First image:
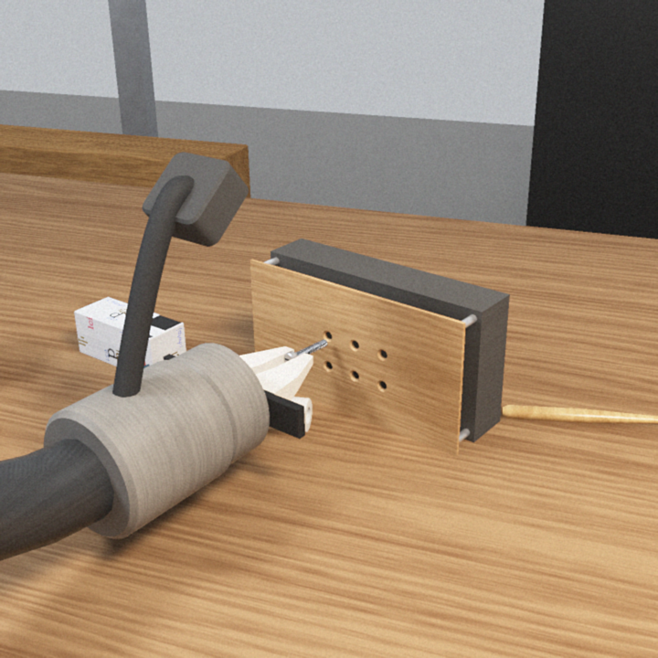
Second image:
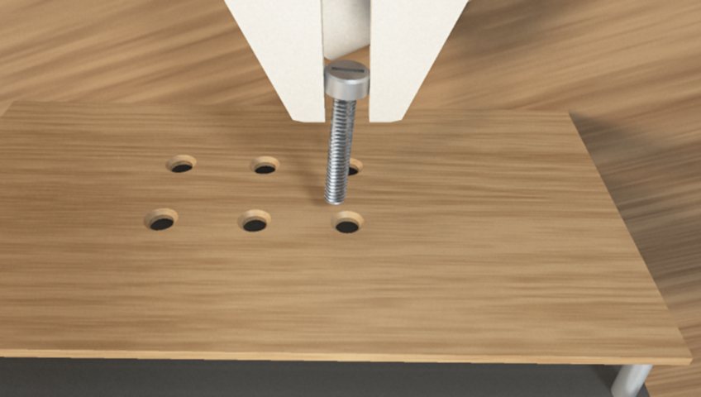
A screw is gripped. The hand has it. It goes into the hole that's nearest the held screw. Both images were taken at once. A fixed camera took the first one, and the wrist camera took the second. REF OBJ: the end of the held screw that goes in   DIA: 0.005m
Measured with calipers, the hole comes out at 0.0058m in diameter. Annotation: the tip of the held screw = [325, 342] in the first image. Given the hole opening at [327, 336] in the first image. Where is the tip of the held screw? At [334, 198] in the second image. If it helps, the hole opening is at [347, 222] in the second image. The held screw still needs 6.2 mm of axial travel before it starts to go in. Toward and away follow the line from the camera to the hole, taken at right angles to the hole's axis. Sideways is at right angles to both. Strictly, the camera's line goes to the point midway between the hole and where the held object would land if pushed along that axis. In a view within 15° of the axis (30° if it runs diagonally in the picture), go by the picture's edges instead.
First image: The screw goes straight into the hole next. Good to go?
Not yet. Swing the screw's rear end 3° down in the image and 4° closer to the camera, pivoting on its tip. Move the screw 3 mm up in the image and 2 mm farther from the camera. Then guide it straight in.
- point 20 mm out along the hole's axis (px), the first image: [307, 347]
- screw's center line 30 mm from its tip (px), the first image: [291, 358]
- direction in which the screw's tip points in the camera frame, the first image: [0.69, -0.32, 0.65]
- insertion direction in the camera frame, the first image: [0.63, -0.34, 0.70]
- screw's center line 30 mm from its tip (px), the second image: [346, 83]
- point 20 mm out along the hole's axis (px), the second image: [348, 152]
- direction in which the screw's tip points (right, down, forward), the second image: [-0.10, 0.77, 0.63]
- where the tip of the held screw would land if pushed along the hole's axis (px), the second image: [334, 218]
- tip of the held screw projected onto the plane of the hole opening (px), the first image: [331, 339]
